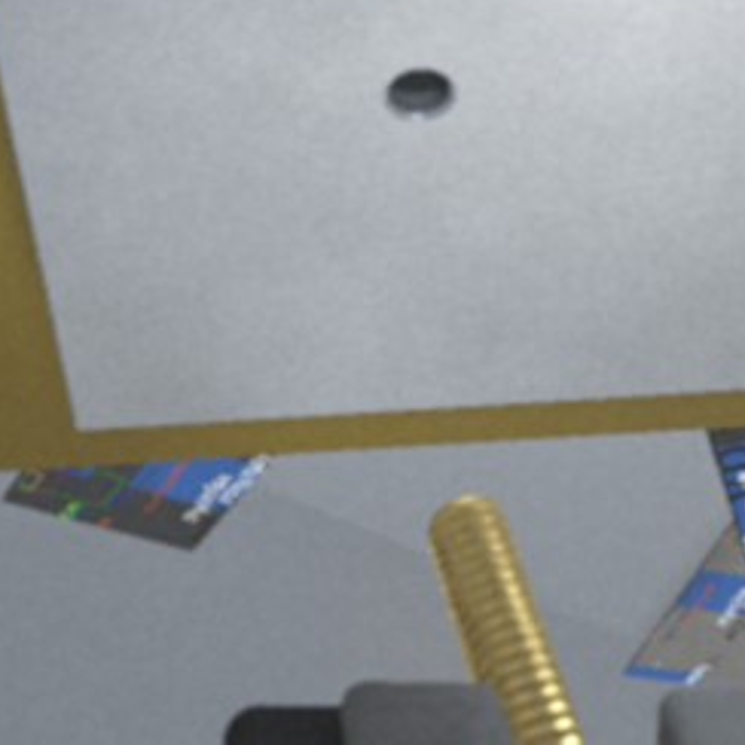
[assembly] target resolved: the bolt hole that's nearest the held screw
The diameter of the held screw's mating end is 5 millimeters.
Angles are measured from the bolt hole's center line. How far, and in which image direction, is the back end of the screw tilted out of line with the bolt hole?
9.6° to the right
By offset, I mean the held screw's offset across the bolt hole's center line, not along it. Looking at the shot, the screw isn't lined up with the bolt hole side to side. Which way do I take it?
Right
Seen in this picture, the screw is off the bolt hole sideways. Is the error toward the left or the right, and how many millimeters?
Toward the left, 2 mm
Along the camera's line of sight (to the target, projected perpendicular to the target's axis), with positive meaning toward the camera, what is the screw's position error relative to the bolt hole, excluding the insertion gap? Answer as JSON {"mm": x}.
{"mm": 2}
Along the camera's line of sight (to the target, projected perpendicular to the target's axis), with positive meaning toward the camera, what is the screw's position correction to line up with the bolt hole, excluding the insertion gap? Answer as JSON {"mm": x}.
{"mm": -2}
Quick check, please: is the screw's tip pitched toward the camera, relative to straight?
No
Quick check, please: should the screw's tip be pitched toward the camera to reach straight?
Yes
